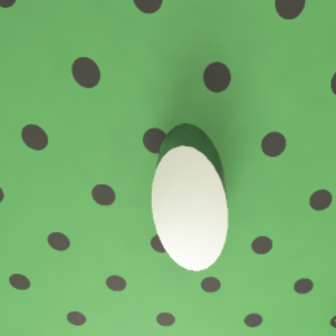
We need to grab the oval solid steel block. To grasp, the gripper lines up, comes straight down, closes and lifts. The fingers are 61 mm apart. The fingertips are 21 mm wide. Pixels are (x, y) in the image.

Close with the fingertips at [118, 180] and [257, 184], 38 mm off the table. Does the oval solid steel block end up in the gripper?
No
